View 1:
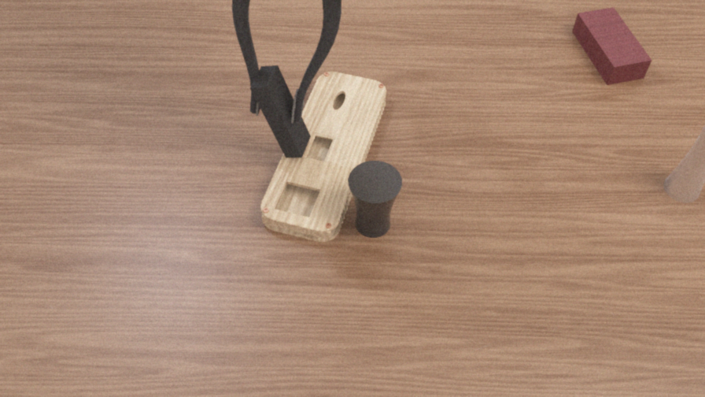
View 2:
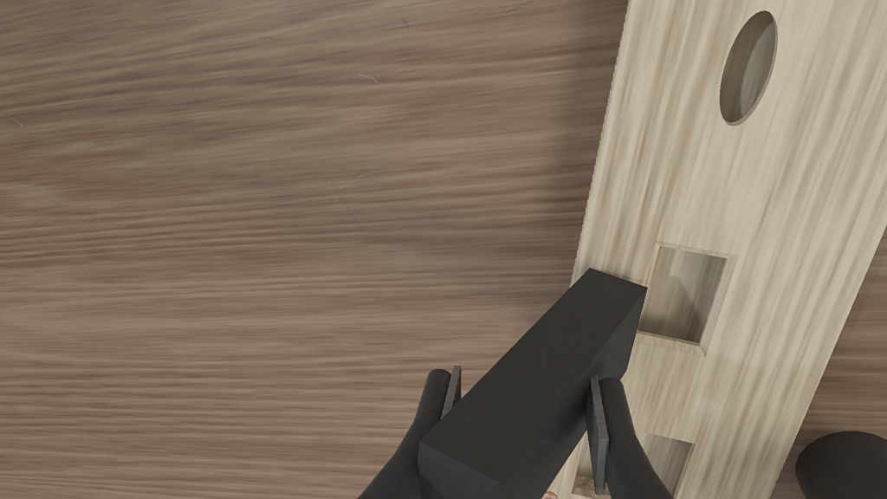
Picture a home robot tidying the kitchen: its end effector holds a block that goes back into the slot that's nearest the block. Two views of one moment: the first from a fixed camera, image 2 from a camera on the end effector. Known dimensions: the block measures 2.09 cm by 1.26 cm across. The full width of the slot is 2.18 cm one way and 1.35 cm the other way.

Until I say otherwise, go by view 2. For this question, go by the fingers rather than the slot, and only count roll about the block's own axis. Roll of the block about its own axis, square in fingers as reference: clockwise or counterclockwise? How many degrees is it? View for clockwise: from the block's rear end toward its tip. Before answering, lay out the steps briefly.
Across its tip, its midline runs from (587, 309) to (634, 326)
Square in the fingers, that would run from (586, 311) to (634, 323)
So it's rolled about 7° clockwise
Final answer: 7° clockwise
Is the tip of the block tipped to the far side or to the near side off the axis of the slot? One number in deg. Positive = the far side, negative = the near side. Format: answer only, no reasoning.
4
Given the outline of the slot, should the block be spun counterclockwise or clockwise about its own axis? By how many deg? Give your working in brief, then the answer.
Across its tip, its midline runs from (587, 309) to (634, 326)
Matched to the slot, that would run from (587, 309) to (633, 326)
So it's rolled about 0°
Final answer: 0°
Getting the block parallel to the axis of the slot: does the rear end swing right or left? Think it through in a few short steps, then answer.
Tip at (610, 317)
50 mm back along its center line: (503, 450)
If it were straight, that would be at (599, 485)
The difference has a component of 96.0 px left
At about 6.42 px/mm, that's 96.0 / 6.42 = 15.0 mm
Its rear end leans asin(15.0 / 50) = 17° that way, so its tip points right
Final answer: right
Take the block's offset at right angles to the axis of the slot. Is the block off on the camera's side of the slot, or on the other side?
the other side
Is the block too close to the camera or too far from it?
Too far
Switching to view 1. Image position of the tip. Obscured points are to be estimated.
(298, 147)
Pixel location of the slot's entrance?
(319, 147)
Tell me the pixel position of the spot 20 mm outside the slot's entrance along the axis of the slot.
(318, 127)
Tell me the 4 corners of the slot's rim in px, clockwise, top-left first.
(315, 134), (333, 138), (324, 160), (305, 156)
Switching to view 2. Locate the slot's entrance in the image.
(680, 300)
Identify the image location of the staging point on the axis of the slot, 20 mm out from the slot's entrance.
(686, 353)
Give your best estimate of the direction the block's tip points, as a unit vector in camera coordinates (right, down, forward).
[0.52, -0.35, 0.78]
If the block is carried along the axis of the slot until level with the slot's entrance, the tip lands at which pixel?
(610, 313)
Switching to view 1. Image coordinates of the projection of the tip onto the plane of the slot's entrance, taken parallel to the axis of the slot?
(299, 149)
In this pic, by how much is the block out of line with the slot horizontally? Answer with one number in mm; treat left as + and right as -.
+14.7 mm
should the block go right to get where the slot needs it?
yes
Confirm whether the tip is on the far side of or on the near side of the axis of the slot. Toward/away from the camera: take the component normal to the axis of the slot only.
near side
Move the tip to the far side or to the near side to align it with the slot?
far side
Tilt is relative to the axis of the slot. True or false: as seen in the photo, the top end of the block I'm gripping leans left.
True
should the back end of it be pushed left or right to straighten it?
right
